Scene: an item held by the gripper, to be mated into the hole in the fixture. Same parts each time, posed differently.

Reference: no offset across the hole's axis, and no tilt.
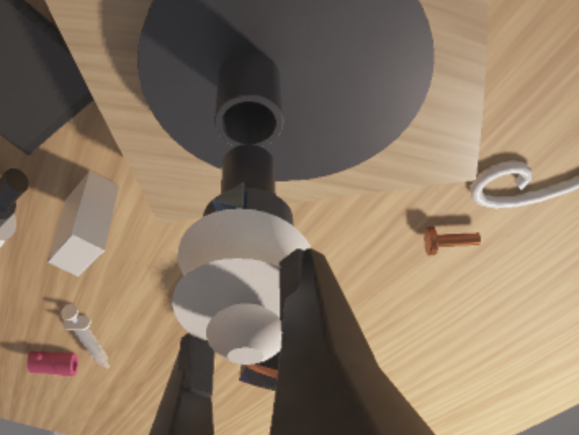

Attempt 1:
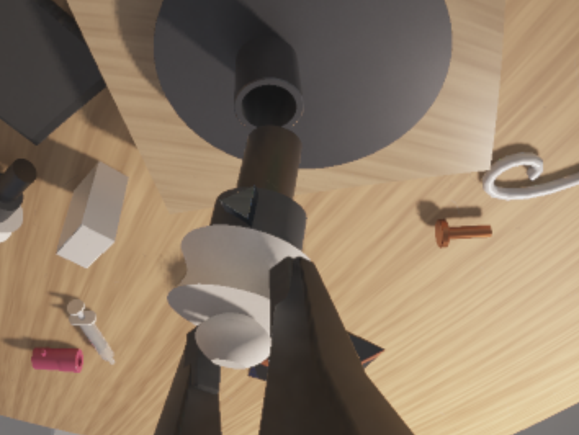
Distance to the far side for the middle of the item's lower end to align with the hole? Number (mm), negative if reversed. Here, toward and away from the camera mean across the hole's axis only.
5
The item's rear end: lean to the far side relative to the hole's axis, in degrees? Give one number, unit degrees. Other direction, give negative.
14
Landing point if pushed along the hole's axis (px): (272, 95)
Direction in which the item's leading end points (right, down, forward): [0.20, -0.91, 0.37]

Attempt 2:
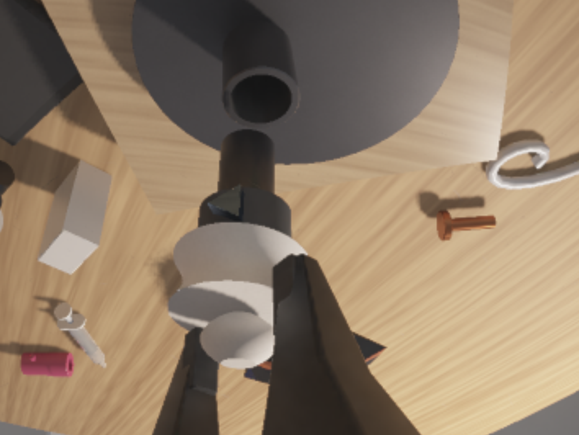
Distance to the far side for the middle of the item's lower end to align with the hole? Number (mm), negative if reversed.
-9
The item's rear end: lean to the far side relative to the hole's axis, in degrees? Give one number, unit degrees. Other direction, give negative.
9
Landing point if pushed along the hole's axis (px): (247, 126)
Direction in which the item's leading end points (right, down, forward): [0.05, -0.89, 0.45]

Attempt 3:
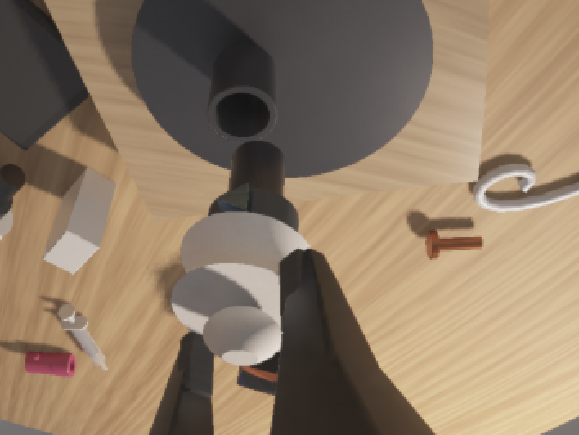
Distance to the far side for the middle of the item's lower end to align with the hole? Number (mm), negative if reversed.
-2
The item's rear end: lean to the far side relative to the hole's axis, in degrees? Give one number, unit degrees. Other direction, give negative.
4
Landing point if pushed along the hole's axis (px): (259, 122)
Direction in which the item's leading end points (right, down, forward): [0.10, -0.82, 0.57]

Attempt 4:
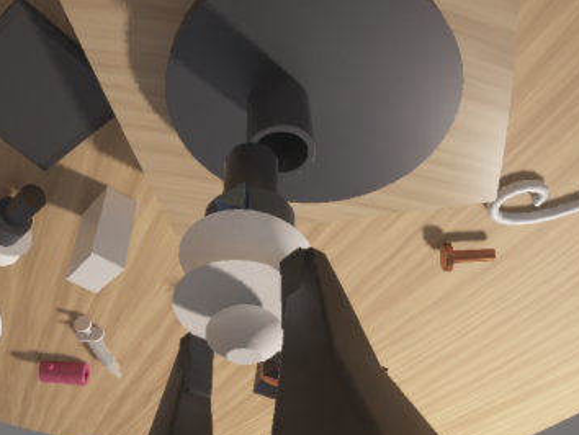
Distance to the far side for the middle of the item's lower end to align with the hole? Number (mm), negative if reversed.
7
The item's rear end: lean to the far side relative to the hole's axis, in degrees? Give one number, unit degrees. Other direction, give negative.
1
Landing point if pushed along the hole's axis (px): (252, 136)
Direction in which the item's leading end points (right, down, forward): [0.05, -0.80, 0.59]

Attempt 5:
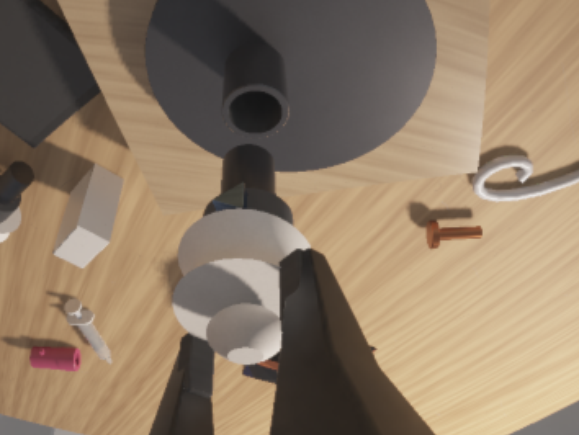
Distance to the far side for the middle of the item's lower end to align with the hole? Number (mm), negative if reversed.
-1
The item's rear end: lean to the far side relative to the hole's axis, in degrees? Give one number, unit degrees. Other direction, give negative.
0
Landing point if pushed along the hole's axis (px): (249, 114)
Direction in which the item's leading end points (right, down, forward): [0.03, -0.79, 0.61]

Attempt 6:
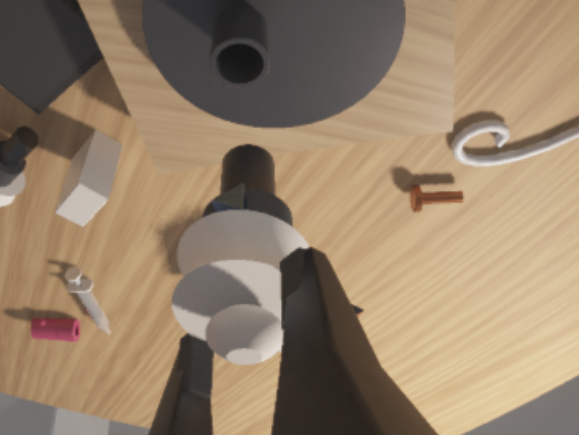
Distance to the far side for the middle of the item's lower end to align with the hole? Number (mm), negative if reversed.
-2
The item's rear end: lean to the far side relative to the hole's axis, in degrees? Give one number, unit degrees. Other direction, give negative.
0
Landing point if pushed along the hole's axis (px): (249, 69)
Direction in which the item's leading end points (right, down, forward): [0.03, -0.80, 0.60]

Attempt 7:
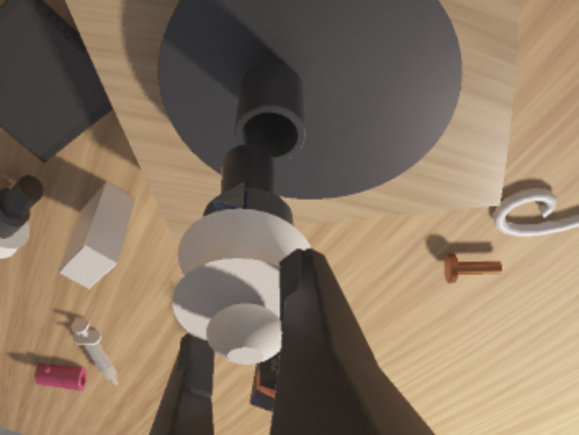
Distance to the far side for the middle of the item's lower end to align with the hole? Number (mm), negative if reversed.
-1
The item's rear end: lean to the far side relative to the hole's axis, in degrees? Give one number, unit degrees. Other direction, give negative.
2
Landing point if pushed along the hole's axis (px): (250, 138)
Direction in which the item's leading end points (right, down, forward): [0.03, -0.79, 0.61]
